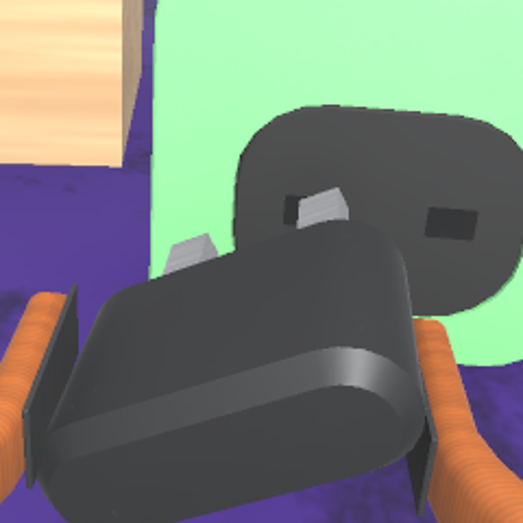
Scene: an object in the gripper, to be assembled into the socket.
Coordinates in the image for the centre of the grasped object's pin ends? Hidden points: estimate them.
(258, 225)

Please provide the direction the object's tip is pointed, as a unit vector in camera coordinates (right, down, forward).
[0.10, -0.35, 0.93]

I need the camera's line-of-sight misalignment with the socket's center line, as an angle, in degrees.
32

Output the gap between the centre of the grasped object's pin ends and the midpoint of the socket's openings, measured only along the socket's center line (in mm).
0.7

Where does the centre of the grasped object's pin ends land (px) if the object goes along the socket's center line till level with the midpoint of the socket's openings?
(258, 222)

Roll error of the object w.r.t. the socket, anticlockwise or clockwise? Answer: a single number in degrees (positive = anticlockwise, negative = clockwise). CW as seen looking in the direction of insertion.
28

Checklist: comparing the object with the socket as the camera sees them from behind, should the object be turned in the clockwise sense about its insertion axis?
Yes

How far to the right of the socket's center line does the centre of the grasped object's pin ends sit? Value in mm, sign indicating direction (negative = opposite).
-18.8

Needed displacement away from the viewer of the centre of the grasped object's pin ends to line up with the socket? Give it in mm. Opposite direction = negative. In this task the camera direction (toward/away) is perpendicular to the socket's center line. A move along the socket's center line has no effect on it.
-0.3

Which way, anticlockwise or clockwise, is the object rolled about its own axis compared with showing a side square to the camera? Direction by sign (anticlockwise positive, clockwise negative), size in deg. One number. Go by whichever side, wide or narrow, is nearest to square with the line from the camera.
33

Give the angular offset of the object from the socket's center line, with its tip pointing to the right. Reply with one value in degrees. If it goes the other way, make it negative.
2

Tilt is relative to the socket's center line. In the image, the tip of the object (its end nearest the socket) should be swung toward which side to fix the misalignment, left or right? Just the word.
left

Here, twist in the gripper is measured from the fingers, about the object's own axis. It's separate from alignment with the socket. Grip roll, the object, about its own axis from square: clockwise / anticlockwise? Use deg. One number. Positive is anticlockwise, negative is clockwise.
28
